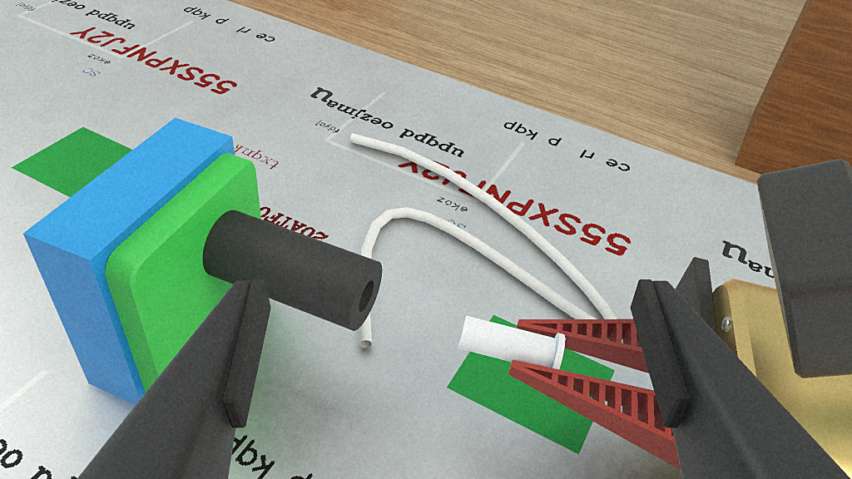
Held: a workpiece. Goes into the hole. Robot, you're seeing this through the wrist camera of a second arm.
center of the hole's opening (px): [366, 296]
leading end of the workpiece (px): [462, 331]
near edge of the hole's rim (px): [361, 294]
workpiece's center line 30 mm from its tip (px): [549, 354]
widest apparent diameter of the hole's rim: 34 px
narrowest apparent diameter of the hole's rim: 9 px
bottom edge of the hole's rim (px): [360, 311]
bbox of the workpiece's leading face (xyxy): [458, 315, 466, 348]
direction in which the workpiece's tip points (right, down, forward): [-0.97, -0.24, 0.07]
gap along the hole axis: 35.7 mm
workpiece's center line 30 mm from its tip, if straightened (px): [548, 364]
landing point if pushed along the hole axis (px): [366, 296]
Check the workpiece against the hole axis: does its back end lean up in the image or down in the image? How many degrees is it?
up, 6°
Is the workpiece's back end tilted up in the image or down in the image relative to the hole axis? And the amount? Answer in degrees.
up, 6°
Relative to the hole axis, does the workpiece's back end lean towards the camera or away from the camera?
away
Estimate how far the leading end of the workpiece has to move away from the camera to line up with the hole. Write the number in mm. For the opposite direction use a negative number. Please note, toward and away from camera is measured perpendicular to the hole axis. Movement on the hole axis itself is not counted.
-0.2
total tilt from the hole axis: 11°
